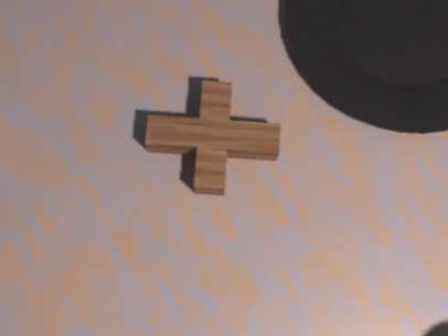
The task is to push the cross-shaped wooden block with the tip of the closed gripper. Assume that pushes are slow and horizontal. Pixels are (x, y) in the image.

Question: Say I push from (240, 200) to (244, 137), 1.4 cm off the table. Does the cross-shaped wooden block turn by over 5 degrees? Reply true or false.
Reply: true

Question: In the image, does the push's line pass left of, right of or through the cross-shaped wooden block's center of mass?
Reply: Right of it

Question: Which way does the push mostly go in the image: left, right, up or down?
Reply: up
